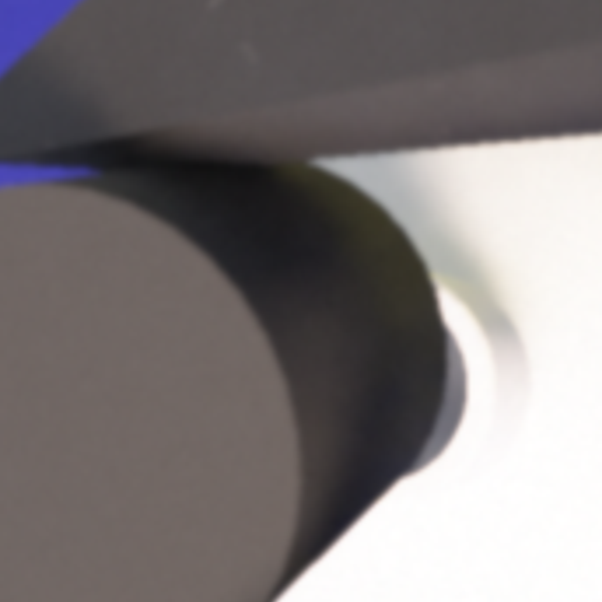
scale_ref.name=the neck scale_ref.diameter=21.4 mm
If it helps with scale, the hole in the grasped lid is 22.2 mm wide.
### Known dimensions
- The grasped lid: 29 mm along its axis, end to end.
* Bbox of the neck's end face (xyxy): [255, 266, 487, 502]
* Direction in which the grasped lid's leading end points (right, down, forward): [0.45, -0.14, 0.88]
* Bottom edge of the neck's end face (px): (368, 503)
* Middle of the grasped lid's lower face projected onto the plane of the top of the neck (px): (389, 350)
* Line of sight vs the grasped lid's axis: 22.5°
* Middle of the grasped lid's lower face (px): (255, 346)
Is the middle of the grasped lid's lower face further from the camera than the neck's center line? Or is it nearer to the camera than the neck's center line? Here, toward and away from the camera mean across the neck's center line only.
Nearer
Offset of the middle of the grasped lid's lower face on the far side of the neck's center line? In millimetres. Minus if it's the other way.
-2.0
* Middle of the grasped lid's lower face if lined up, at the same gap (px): (227, 390)
